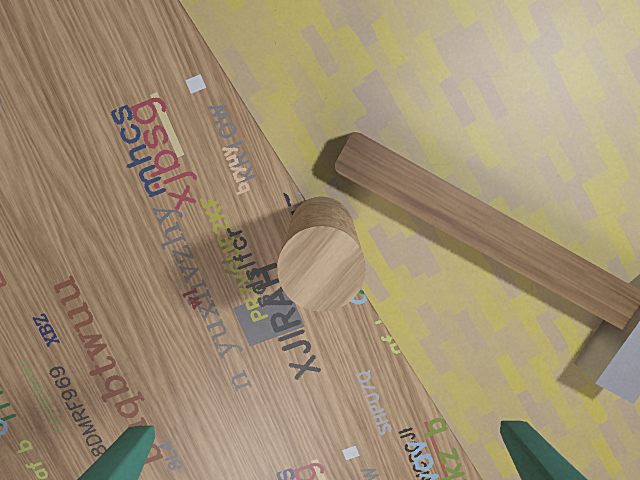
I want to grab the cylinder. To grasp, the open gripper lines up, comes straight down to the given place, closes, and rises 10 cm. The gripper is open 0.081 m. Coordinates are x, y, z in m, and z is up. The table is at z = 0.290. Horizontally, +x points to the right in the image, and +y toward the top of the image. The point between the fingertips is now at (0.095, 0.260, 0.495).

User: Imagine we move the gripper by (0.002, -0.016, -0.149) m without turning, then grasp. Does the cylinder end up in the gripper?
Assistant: No.

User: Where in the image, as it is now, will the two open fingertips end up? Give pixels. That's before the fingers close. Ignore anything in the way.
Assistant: (249, 296) and (407, 293)
